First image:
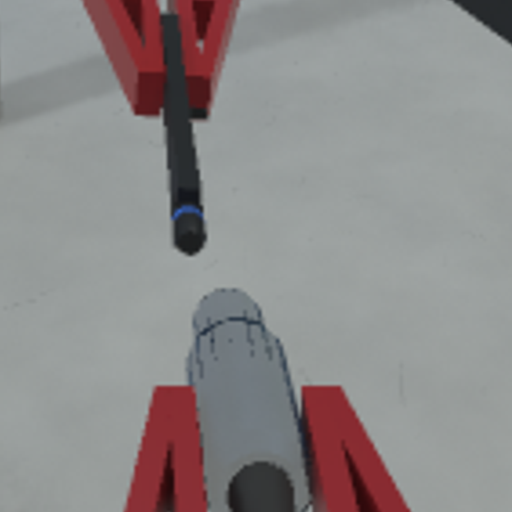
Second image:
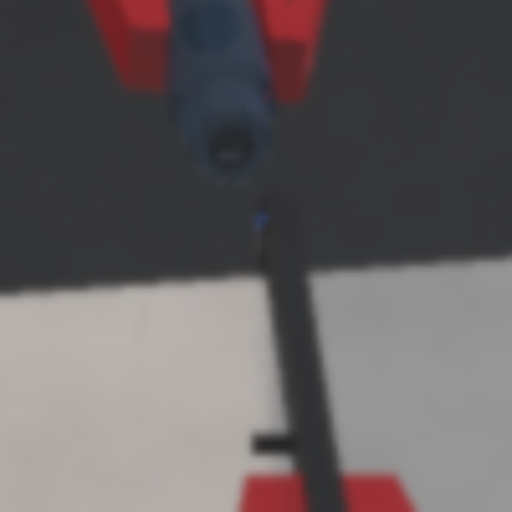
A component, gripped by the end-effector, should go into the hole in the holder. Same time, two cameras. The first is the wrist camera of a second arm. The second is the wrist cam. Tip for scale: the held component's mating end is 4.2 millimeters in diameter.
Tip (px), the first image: [190, 243]
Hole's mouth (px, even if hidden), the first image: [227, 320]
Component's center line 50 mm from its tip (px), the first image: [168, 46]
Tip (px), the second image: [276, 207]
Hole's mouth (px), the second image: [230, 147]
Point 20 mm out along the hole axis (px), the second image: [253, 276]
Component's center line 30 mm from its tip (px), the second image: [311, 441]
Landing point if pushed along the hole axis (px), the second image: [261, 136]
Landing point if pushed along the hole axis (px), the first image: [201, 309]
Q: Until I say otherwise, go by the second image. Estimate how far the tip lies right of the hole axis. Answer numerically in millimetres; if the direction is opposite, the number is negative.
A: 3.3
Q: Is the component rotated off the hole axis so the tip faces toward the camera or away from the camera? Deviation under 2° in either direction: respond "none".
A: none
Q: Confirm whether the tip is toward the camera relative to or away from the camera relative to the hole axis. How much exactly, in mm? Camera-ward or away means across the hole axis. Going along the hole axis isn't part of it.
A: Toward, 0.5 mm
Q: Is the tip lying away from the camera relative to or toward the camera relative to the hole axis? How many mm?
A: Toward, 0.5 mm
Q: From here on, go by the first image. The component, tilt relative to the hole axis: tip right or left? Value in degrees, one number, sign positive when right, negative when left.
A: -2
